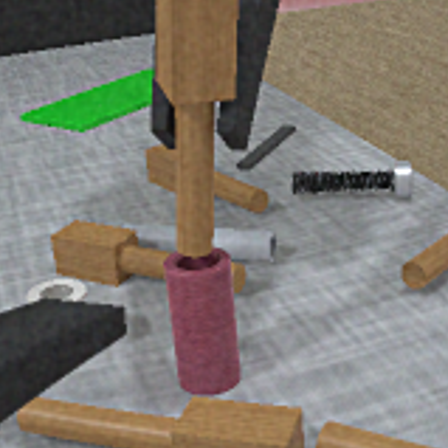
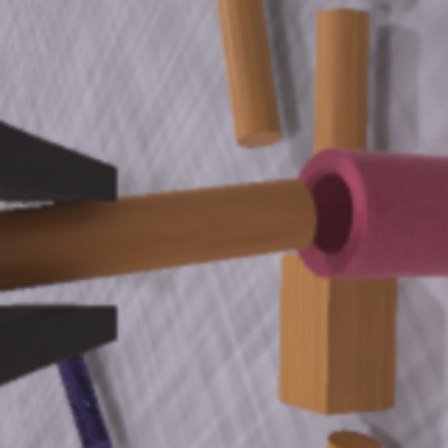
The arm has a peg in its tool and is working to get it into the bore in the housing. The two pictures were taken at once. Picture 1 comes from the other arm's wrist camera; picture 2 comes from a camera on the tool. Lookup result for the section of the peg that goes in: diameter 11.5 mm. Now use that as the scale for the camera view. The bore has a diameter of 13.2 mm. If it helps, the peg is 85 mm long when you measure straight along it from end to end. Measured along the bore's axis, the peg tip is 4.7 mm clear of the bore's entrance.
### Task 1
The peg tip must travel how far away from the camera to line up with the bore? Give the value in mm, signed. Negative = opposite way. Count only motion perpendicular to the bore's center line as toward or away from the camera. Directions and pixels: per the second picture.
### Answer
-0.9
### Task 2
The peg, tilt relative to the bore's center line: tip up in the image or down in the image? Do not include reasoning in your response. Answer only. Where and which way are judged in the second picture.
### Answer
up
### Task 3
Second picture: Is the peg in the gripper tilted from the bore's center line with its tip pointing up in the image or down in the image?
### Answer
up
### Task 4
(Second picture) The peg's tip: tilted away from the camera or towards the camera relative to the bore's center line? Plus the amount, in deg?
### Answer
towards, 5°
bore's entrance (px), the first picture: (196, 259)
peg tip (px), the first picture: (194, 247)
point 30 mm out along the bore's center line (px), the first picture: (187, 170)
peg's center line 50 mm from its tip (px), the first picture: (195, 98)
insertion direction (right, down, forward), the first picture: [0.07, 0.96, 0.29]
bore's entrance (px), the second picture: (324, 213)
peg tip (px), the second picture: (297, 213)
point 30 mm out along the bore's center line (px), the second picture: (156, 209)
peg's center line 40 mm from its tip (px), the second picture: (52, 244)
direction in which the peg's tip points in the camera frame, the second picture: [0.89, -0.13, 0.44]
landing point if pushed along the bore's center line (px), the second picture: (321, 214)
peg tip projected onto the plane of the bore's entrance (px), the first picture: (196, 260)
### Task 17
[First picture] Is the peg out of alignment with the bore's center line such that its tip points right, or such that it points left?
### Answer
left
